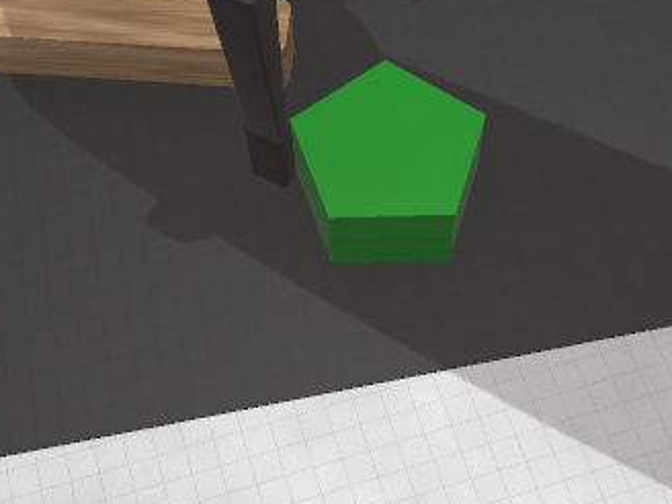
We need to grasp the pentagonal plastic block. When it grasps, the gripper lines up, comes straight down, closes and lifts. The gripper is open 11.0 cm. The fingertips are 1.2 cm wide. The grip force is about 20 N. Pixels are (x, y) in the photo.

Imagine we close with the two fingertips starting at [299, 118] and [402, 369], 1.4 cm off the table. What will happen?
It's held firmly, and lifts cleanly.
